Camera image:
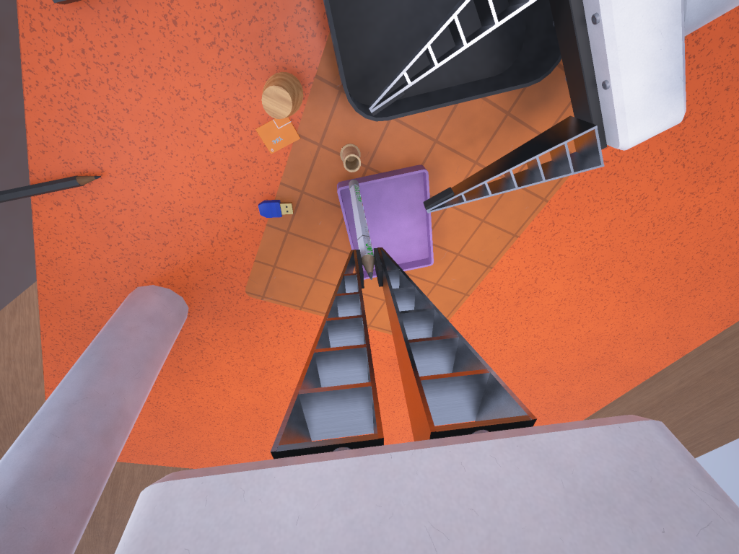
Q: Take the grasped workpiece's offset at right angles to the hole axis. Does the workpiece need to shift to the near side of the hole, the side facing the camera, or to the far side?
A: near
